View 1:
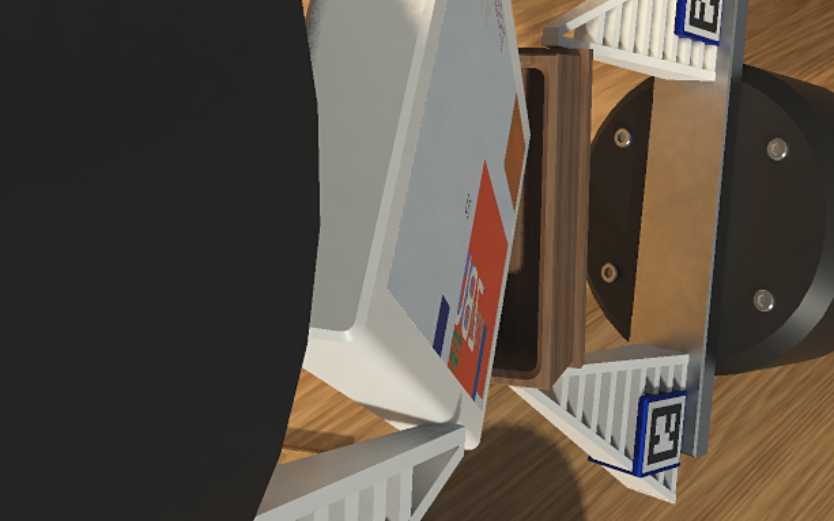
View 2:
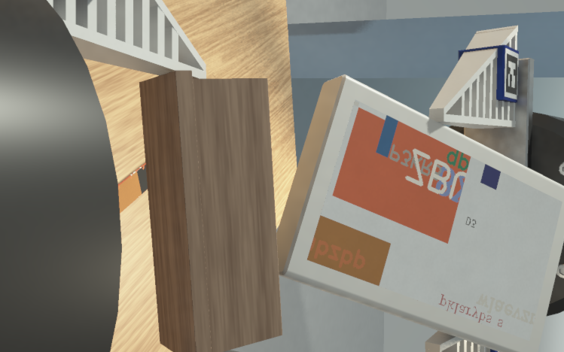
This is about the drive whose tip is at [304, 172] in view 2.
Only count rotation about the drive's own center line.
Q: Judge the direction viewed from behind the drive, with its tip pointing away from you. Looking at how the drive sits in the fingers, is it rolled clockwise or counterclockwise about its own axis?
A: clockwise
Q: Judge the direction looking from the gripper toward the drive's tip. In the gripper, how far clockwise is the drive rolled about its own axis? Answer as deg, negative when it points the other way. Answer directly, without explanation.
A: +5
